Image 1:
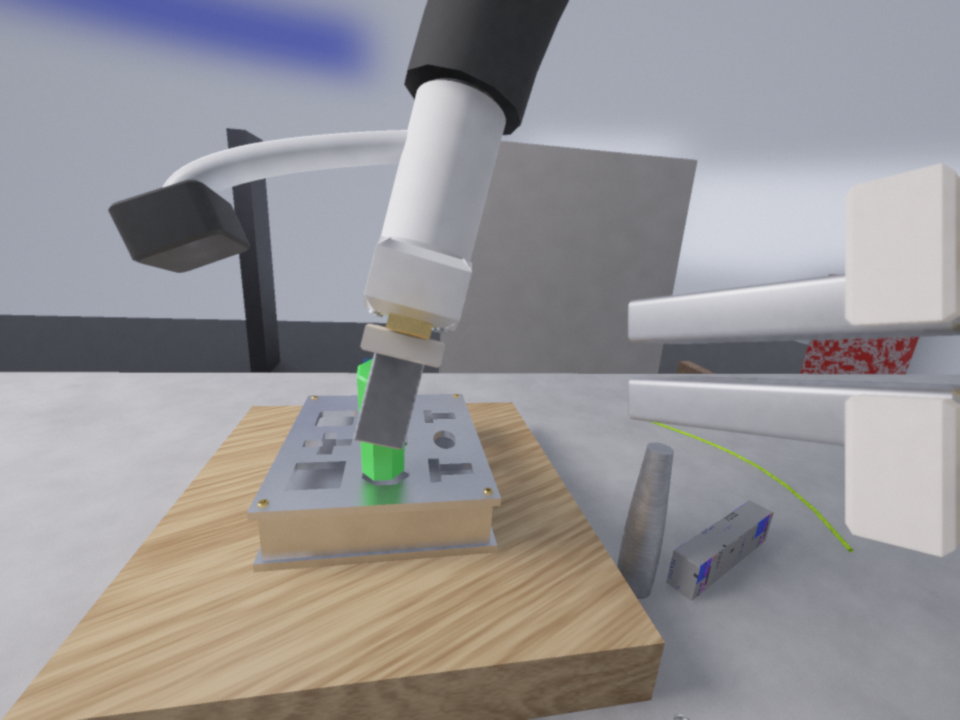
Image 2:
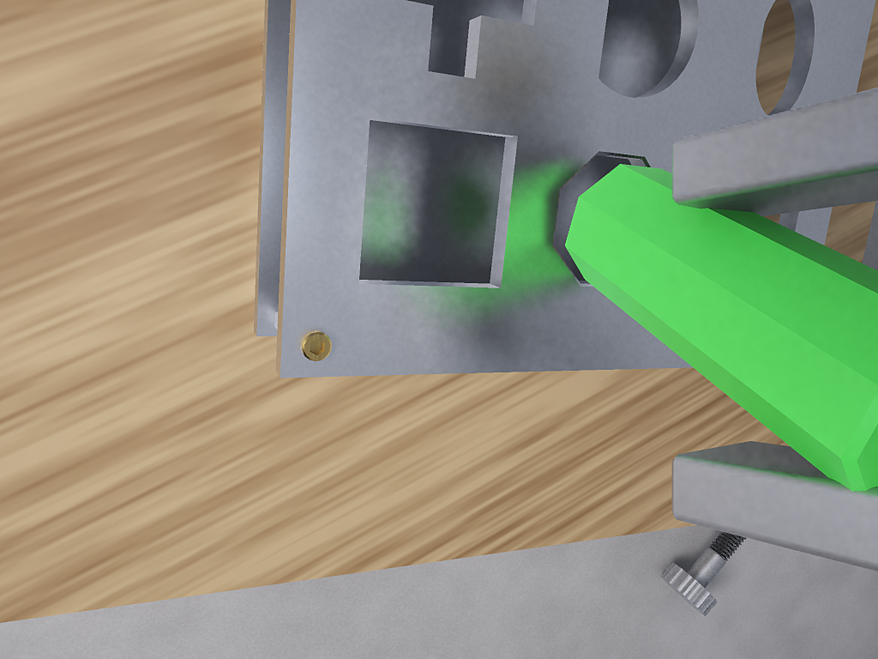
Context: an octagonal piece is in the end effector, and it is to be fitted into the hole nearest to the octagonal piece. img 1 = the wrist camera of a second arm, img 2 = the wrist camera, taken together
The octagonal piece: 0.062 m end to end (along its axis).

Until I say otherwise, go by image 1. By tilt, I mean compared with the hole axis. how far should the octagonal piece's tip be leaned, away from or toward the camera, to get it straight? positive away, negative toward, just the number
-15°
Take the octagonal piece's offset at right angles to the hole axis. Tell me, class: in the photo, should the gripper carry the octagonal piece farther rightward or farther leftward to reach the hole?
It should carry it farther rightward.
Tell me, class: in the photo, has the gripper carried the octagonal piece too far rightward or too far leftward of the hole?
It has carried it too far leftward.
